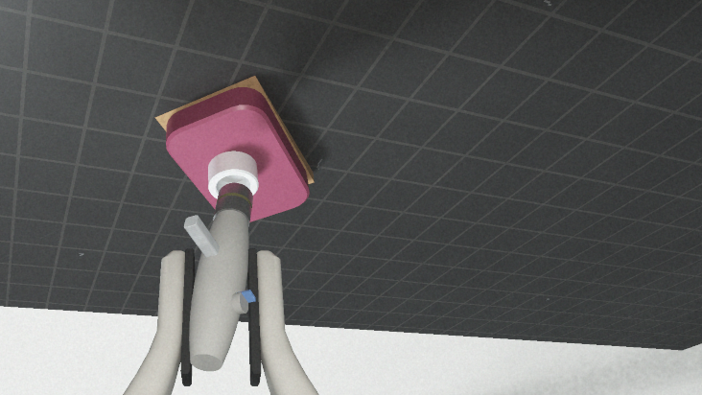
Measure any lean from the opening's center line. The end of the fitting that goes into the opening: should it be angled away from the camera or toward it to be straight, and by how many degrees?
Toward the camera, 8.0°
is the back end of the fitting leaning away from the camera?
no
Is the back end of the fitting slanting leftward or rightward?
It slants leftward.
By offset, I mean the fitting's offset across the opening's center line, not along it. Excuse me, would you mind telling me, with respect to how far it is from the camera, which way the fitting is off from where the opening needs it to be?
Too near the camera
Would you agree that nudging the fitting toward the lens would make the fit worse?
Yes
